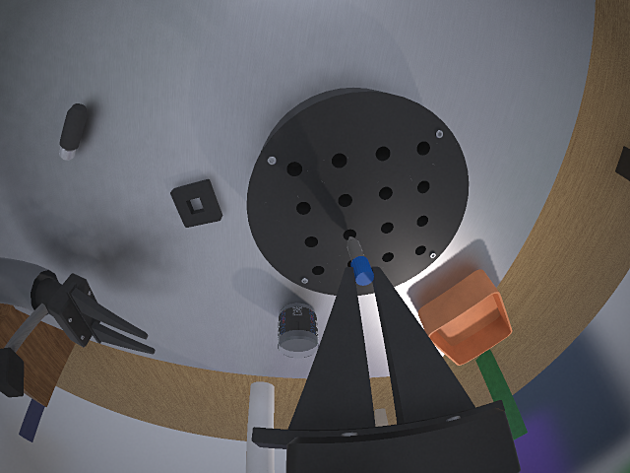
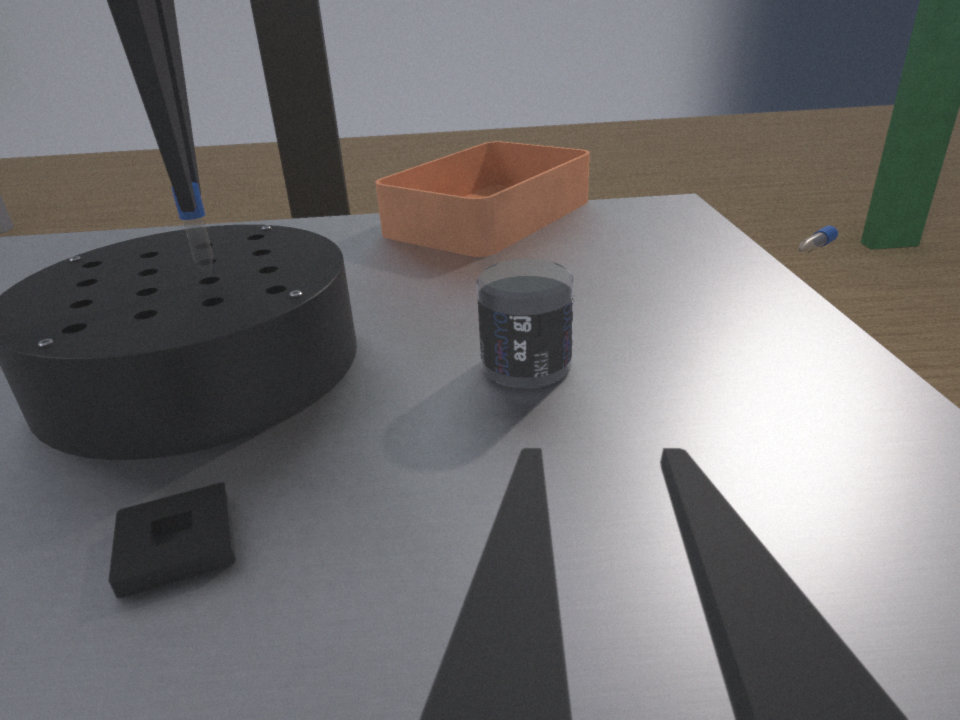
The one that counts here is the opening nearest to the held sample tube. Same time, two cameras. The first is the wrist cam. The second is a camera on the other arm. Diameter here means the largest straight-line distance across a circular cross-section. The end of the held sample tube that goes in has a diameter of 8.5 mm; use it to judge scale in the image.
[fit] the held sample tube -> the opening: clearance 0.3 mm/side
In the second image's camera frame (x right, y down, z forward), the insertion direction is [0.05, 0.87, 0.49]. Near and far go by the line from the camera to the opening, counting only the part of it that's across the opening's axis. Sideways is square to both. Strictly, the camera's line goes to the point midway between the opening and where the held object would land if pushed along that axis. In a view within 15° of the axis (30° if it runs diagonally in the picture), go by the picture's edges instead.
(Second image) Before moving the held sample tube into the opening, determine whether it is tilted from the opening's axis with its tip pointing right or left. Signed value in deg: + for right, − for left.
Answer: 0
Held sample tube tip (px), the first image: (350, 237)
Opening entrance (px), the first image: (349, 234)
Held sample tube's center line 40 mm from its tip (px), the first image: (365, 278)
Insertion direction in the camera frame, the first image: [-0.06, -0.55, 0.83]
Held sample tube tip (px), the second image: (207, 274)
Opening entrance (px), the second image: (209, 280)
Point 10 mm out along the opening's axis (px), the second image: (203, 259)
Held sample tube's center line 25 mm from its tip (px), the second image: (193, 220)
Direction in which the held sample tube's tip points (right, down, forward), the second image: [0.06, 0.88, 0.46]
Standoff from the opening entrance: 3.2 mm
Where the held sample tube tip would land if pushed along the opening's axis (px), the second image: (209, 280)
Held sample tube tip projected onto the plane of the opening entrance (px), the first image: (349, 234)

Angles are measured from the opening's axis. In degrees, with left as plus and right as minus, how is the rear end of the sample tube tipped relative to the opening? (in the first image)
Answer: -2°

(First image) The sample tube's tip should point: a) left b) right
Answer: b

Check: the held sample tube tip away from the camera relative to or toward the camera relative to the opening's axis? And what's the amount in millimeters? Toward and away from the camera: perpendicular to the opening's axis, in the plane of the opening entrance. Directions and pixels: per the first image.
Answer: 0.0 mm
